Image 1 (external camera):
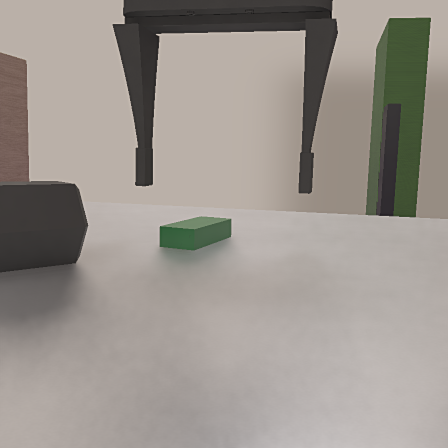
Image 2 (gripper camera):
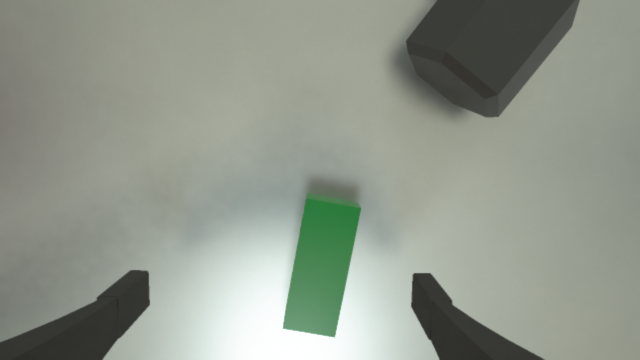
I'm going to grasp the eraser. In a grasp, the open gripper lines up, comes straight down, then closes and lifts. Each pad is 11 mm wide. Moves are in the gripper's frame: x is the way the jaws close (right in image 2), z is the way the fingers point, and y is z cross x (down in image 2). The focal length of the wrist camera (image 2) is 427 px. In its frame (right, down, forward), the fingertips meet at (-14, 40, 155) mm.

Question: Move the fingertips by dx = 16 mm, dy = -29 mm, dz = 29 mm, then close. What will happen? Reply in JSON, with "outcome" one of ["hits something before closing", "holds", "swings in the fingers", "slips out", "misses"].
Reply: {"outcome": "holds"}

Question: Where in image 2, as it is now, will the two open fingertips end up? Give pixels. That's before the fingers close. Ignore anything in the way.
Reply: (211, 195) and (435, 198)

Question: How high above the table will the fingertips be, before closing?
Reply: 5 mm

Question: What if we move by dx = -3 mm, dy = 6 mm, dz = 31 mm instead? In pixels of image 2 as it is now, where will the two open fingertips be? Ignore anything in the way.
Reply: (169, 274) and (387, 276)

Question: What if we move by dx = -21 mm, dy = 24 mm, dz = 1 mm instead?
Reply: (96, 349) and (352, 350)

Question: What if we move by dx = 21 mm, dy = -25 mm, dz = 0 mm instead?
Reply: (206, 220) and (472, 224)

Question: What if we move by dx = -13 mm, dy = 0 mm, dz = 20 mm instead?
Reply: (135, 269) and (368, 271)

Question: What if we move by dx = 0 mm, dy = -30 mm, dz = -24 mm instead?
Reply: (115, 221) and (434, 225)

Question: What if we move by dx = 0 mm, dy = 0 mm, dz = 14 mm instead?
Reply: (163, 274) and (403, 276)
